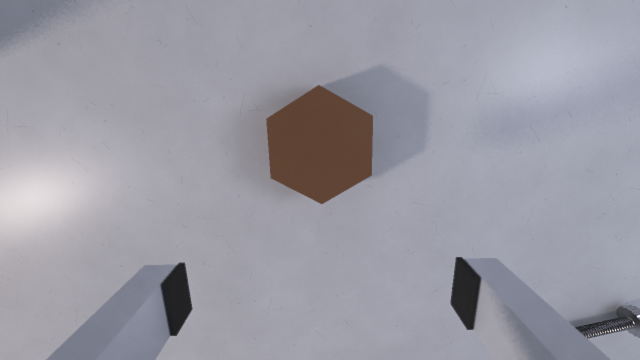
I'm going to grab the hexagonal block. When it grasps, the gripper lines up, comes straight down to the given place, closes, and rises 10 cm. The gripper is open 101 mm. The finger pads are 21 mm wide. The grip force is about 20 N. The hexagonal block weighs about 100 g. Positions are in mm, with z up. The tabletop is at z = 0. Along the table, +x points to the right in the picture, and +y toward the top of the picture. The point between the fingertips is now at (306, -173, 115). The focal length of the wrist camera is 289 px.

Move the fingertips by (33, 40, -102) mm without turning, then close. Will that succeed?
No
